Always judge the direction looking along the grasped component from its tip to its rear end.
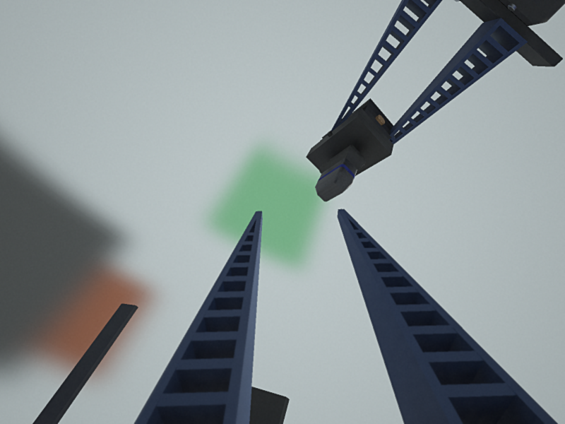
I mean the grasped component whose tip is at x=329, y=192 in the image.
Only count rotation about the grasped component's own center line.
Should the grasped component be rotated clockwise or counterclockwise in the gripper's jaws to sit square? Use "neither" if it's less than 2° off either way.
counterclockwise
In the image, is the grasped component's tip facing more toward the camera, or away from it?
toward
